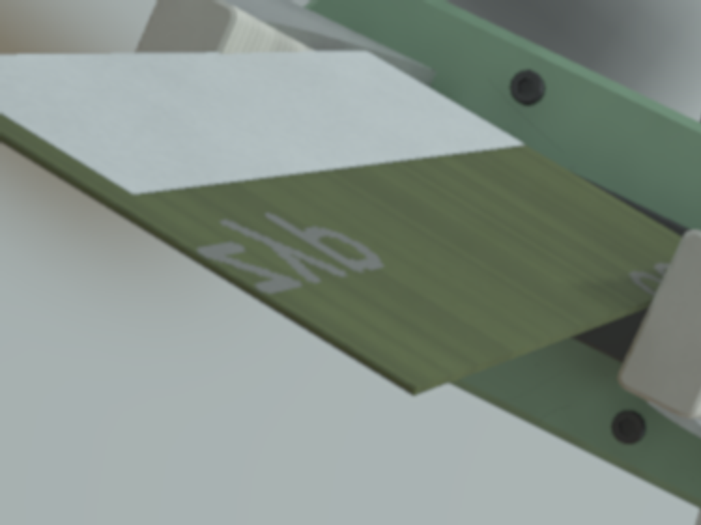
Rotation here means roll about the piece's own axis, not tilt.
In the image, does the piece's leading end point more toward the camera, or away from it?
toward
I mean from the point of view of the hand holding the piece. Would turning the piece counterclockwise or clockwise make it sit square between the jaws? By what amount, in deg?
4° clockwise
